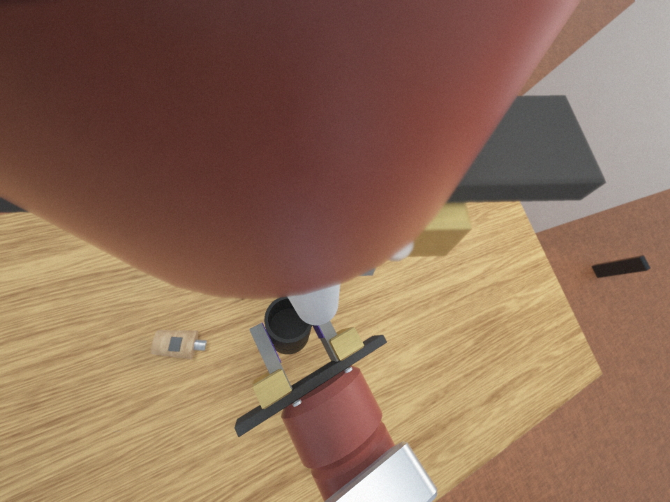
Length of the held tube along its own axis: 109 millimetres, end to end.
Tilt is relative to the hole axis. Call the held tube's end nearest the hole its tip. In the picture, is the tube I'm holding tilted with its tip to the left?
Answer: No
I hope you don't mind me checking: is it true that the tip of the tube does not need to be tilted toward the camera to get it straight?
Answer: No
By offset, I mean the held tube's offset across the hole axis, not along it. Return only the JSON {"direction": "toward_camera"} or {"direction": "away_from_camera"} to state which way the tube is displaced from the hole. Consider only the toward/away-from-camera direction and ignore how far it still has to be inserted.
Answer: {"direction": "away_from_camera"}
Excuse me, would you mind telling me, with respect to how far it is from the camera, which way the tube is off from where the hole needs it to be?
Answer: Too far from the camera
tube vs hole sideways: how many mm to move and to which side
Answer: 15.1 mm, left
